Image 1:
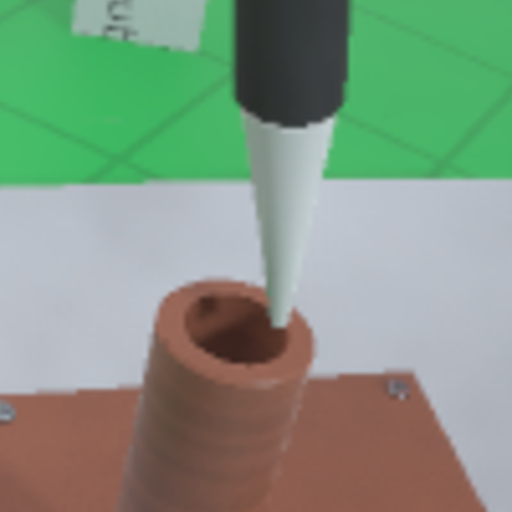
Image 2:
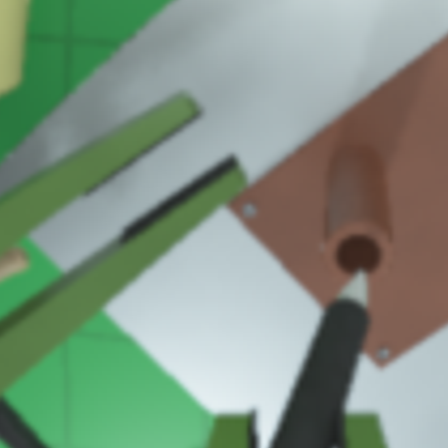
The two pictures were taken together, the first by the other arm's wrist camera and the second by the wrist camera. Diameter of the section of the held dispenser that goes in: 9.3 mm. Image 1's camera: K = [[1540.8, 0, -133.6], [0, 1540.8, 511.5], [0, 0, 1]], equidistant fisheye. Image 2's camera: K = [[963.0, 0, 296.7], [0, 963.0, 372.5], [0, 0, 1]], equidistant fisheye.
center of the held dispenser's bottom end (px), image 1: (279, 321)
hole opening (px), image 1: (236, 328)
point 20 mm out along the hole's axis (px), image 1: (273, 176)
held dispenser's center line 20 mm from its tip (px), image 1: (286, 172)
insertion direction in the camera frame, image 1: [-0.03, 0.68, 0.73]
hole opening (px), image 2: (358, 255)
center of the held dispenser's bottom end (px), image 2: (361, 274)
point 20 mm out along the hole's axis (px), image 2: (359, 293)
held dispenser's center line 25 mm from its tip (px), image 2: (348, 312)
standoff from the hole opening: 2 mm
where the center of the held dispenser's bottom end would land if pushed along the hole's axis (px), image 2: (361, 270)
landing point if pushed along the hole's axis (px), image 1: (274, 338)
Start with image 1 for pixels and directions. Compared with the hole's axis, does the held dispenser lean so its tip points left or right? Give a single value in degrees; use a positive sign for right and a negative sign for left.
+8.8
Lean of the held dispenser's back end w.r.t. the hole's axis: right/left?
left
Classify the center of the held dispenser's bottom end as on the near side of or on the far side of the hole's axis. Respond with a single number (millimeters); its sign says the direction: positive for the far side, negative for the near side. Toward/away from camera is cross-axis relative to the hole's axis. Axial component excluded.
0
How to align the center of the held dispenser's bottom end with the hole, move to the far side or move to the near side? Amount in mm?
0 mm
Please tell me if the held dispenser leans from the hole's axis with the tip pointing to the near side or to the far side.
far side
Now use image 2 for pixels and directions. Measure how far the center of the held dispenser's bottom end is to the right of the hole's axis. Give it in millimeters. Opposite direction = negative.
+1
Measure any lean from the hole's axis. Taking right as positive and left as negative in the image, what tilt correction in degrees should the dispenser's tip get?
-7.1°
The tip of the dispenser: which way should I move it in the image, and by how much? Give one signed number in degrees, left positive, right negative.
7.1°
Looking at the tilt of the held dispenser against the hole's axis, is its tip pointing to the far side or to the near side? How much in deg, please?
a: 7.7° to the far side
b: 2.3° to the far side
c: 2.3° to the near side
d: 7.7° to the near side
a
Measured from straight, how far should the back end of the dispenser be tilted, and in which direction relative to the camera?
7.7°, away from the camera
